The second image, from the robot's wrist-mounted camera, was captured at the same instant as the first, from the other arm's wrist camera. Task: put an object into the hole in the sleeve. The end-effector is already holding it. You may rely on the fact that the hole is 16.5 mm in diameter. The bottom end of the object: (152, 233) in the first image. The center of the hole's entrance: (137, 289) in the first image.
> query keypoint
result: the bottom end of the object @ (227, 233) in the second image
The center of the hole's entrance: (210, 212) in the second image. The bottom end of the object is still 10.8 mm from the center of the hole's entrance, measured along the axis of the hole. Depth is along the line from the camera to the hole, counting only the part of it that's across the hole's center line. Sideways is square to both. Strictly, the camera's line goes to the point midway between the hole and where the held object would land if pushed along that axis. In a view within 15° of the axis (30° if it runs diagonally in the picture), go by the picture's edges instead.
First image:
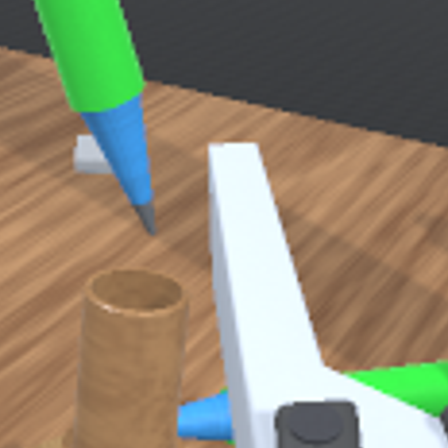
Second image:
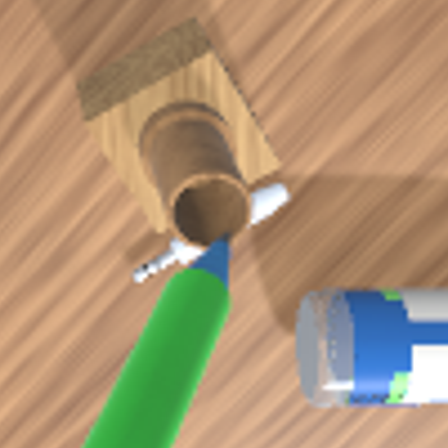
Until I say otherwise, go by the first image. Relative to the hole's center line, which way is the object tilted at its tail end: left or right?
Left
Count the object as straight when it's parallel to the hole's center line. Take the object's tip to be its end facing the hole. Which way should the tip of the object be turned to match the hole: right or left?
Left
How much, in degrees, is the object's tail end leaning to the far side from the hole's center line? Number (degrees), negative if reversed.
-7.4
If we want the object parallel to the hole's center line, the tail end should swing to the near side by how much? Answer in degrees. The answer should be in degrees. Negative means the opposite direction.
-7.4
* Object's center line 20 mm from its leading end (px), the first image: (120, 135)
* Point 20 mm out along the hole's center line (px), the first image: (146, 185)
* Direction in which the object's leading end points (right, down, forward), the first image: [0.30, 0.86, 0.42]
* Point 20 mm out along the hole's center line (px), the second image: (226, 254)
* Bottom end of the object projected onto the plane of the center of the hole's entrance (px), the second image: (219, 211)
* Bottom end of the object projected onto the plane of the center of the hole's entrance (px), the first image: (147, 289)
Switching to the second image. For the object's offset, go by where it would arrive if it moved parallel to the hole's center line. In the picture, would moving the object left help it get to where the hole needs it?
Yes
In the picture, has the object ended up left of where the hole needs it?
No
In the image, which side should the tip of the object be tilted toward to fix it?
Left
